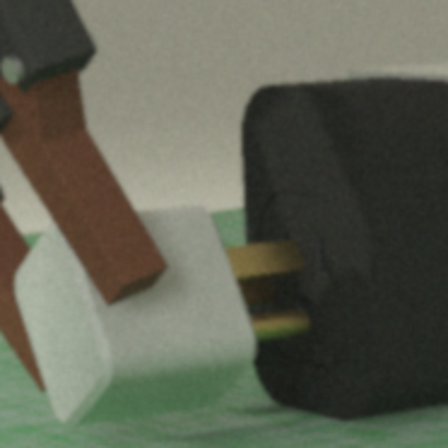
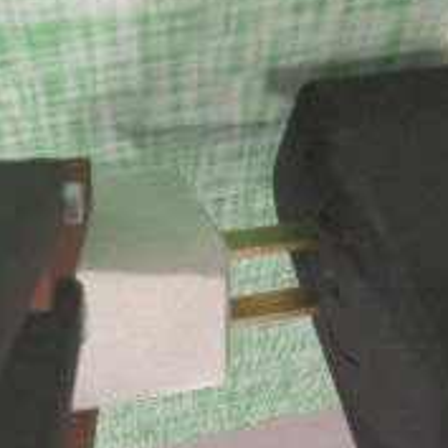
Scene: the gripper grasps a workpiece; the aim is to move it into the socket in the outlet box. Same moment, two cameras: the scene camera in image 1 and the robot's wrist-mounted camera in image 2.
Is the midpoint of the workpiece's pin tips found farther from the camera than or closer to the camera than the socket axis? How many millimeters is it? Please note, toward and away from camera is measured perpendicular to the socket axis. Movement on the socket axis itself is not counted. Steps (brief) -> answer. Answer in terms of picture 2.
Picture 2: tip at (302, 251), socket at (335, 250)
Picture 1: tip at (295, 294), socket at (304, 279)
Let g be the gap along the axis, d the offset away from picture 2's camera, and s the offset downward in picture 2
s ≈ -0.7 mm
In picture 2 it looks 5.6 mm out along the axis: 0.93 g + 0.37 d = 5.6
In picture 1 it looks 2.1 mm out along the axis: 0.84 g - 0.45 d - 0.3 s = 2.1
Solving: g = 4.4 mm, d = 4.0 mm
Final answer: farther, 4.0 mm
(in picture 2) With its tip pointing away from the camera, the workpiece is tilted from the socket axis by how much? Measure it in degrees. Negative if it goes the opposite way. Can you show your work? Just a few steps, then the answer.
If it were straight, the workpiece would be seen about 70° from end-on
It's seen about 69° from end-on
Its rear end leans 70 - 69 = 1° closer to the camera, so its tip points farther from the camera
Final answer: 1
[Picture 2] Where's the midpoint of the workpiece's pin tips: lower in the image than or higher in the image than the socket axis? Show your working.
Tip at (302, 251), socket at (335, 250)
Gap along the axis ≈ 4.4 mm
Pushed straight in, it lands at (325, 247)
Its miss has a component of 3.9 px up in the image
Scale that way ≈ 5.95 px/mm
Offset = 3.9 / 5.95 = 0.7 mm
Final answer: higher
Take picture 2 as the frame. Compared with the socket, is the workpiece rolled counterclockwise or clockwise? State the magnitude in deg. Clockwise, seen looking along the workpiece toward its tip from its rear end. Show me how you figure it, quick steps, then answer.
Across its tip, its midline runs from (302, 287) to (303, 214)
Matched to the socket, that would run from (293, 270) to (313, 231)
So it's rolled about 34° counterclockwise
Final answer: counterclockwise, 34 deg
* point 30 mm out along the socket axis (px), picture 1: (170, 296)
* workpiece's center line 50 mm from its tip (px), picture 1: (59, 324)
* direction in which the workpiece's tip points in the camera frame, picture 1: [0.81, -0.13, 0.57]
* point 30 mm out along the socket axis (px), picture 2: (167, 277)
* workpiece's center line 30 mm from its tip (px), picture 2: (138, 276)
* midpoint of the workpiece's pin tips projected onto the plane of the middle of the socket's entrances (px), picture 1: (314, 292)
